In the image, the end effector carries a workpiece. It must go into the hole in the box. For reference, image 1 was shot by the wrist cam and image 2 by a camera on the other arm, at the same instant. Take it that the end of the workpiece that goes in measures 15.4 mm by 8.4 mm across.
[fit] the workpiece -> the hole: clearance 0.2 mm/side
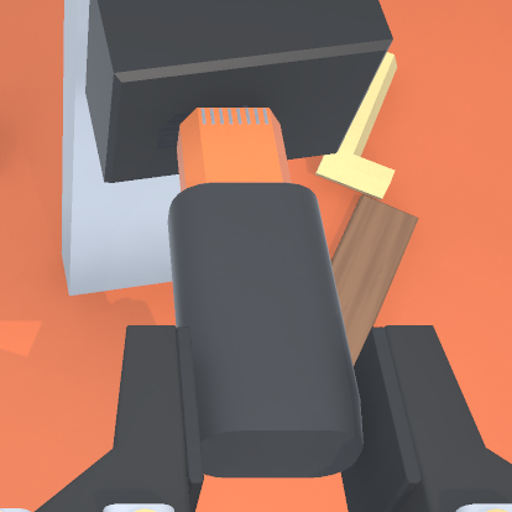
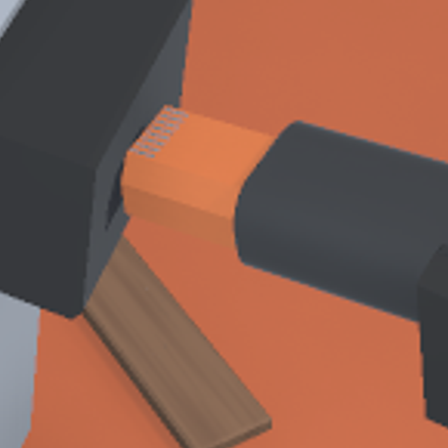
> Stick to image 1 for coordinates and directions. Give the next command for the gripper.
Tilt the workpiece's rear end 5° to the right and 14° further from the camera, pivoting on its tip. Shift the workpiece 3.1 mm to the left and 0.7 mm further from the camera. Then slide it straight in.
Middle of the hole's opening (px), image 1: (207, 126)
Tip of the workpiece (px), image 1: (229, 127)
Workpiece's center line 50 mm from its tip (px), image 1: (269, 405)
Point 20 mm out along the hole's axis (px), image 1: (237, 237)
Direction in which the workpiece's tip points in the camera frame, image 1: [0.00, -0.82, 0.57]
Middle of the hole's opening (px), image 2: (127, 170)
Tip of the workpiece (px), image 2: (148, 153)
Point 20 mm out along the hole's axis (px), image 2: (272, 221)
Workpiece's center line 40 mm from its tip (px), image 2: (435, 241)
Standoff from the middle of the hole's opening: 1.8 mm
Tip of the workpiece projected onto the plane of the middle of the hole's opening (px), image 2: (135, 148)
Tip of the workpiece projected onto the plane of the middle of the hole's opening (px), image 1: (226, 118)
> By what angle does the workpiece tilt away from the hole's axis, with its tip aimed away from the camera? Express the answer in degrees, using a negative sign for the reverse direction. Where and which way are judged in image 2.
15
